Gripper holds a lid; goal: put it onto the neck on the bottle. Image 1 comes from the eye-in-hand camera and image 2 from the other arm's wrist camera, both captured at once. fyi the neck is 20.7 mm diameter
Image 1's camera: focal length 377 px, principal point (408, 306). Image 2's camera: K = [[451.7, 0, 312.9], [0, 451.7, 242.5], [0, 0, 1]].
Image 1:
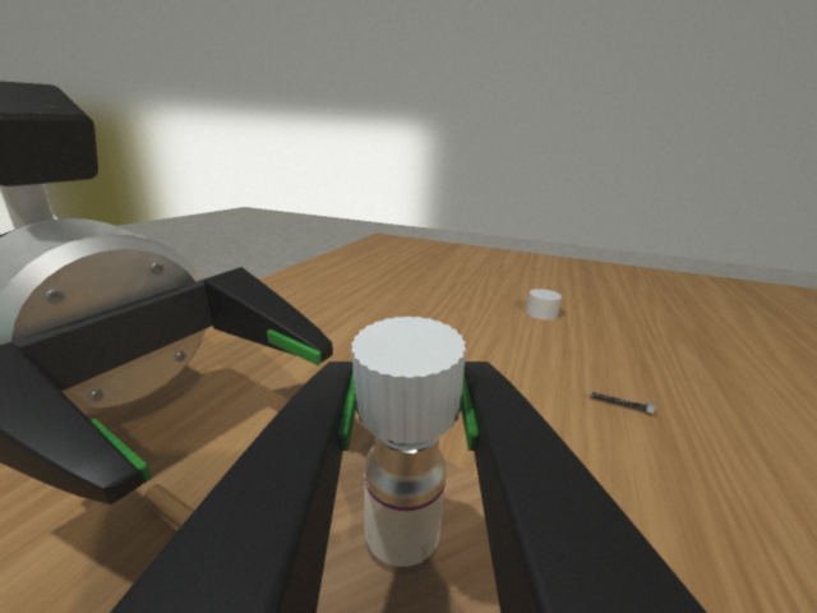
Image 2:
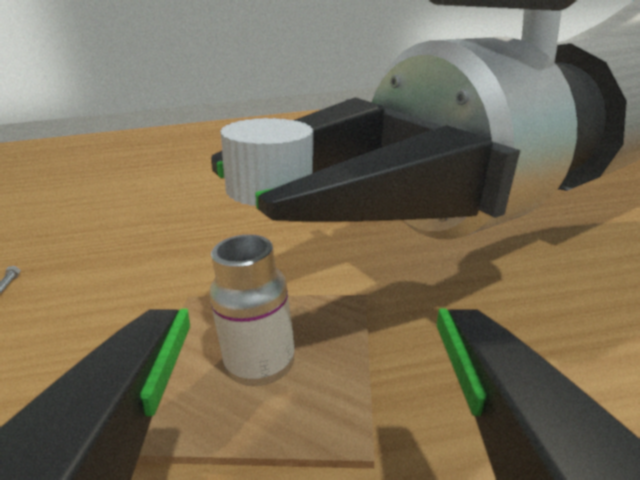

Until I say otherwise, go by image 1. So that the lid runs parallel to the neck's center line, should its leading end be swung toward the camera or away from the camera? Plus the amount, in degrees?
4° toward

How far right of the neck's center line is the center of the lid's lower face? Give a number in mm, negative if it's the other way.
0.0

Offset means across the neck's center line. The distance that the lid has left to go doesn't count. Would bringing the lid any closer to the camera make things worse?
Yes
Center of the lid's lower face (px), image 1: (408, 404)
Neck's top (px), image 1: (407, 427)
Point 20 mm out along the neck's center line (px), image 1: (410, 373)
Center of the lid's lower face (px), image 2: (269, 188)
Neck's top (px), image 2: (242, 248)
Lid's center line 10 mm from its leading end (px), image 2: (268, 159)
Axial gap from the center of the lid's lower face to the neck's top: 18.3 mm
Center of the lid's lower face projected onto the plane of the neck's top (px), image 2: (274, 237)
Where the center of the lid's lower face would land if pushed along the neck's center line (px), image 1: (405, 456)

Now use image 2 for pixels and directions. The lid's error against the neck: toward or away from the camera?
Away

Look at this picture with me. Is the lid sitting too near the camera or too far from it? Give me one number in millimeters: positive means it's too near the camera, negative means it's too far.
-4.2 mm
